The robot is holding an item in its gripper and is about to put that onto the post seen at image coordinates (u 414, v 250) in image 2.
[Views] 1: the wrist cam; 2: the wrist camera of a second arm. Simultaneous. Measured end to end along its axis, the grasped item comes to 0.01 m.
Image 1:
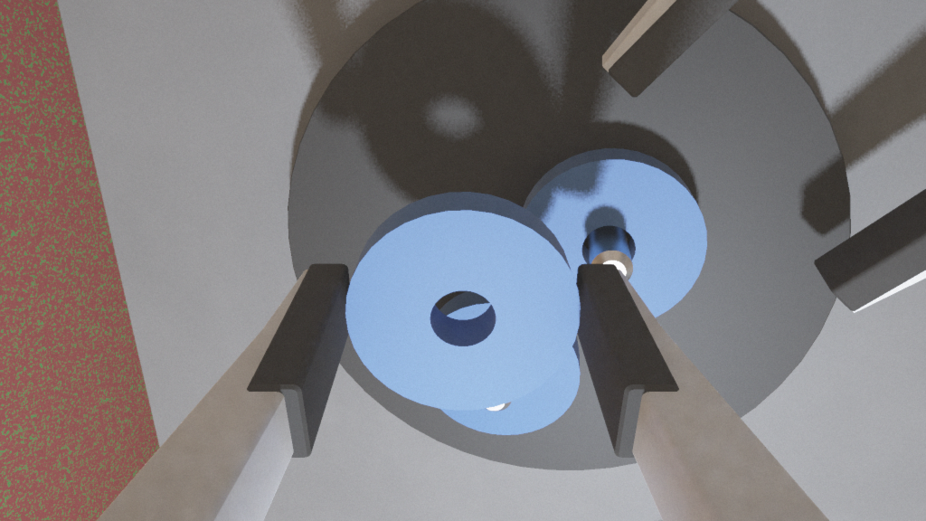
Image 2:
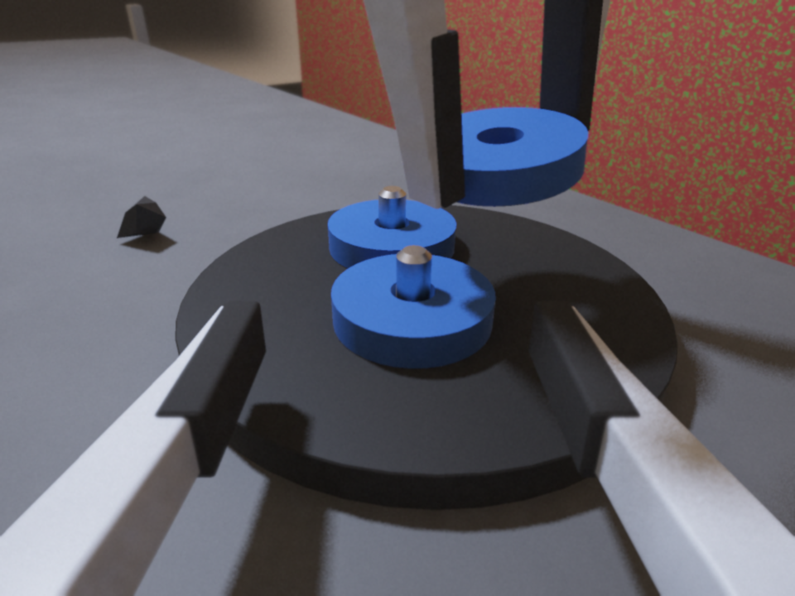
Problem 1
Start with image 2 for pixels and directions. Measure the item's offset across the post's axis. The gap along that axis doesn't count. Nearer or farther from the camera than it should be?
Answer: farther
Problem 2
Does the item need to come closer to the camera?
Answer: Yes.
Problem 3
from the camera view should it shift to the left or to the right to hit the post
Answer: to the left
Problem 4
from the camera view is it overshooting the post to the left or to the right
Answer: to the right
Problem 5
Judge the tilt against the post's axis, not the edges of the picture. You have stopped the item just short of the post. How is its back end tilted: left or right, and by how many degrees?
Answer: Left, 6°
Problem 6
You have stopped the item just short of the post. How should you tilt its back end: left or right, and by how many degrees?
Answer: Right, 6°
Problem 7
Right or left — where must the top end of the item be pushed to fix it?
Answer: It must be pushed to the right.
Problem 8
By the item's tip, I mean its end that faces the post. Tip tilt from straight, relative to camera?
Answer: 7° away from the camera.
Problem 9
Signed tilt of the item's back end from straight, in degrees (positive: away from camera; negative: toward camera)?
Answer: -7°
